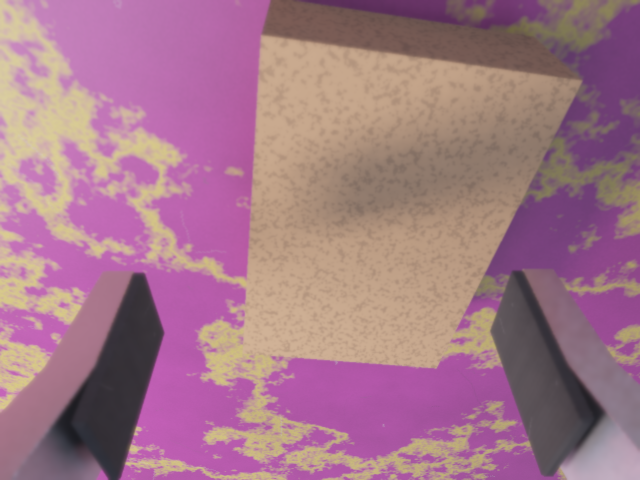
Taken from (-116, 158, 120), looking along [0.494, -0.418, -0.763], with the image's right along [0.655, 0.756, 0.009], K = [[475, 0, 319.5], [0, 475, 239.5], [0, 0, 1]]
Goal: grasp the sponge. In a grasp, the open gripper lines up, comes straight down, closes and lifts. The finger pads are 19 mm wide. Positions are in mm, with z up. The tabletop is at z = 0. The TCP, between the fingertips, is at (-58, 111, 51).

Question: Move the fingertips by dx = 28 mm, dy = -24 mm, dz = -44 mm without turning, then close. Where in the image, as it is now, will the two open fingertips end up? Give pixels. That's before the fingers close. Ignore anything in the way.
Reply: (216, 279) and (435, 277)

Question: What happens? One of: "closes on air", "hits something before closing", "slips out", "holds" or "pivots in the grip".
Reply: hits something before closing

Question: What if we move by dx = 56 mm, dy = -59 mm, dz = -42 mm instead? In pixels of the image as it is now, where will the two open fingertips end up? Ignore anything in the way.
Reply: (208, 363) and (396, 362)

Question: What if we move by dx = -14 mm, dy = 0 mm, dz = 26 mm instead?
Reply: (35, 384) and (506, 380)
